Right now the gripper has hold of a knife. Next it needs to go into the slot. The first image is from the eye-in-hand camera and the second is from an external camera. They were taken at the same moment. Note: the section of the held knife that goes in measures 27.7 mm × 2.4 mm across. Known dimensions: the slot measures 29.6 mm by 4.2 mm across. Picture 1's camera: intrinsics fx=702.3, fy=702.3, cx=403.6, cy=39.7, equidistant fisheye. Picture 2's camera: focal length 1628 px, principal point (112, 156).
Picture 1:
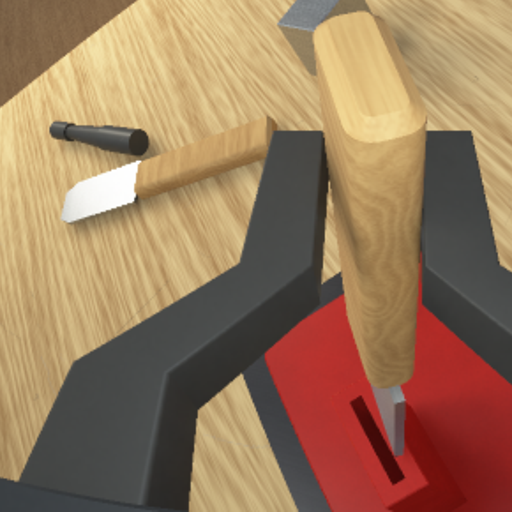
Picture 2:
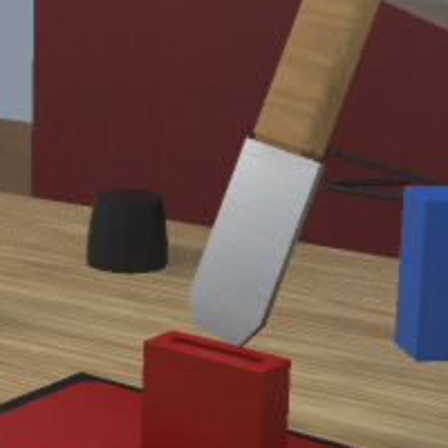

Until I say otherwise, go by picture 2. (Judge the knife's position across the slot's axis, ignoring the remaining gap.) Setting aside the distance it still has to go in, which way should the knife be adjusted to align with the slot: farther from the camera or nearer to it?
Nearer

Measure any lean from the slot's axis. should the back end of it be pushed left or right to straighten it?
left

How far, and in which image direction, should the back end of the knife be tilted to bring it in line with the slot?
18° to the left

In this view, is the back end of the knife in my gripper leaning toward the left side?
No

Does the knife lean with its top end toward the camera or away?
away

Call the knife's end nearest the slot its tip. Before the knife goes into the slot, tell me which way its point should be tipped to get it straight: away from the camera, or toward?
Away
